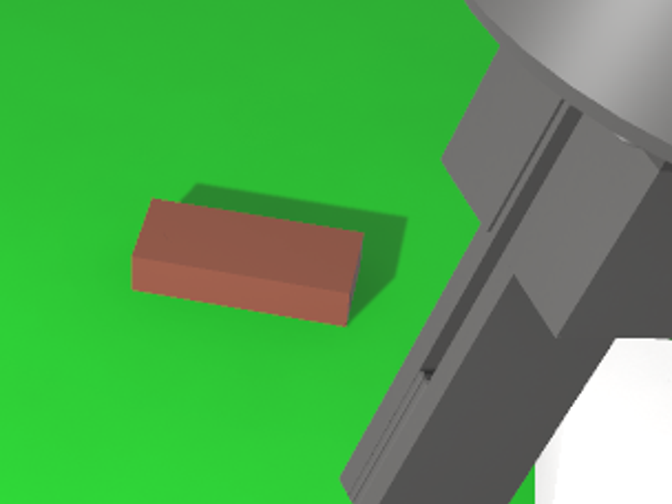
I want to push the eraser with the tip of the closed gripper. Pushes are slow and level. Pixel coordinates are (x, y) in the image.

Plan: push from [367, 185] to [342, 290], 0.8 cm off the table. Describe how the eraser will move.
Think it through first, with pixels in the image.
In the image, it goes mostly down.
The center of mass is at [247, 261]. Projected to the push's height, it's at [247, 256].
The push's line passes right of the center of mass.
Pushing down, right of the center of mass, turns it clockwise.
Answer: It slides, and turns clockwise by about 35° (seen from above).
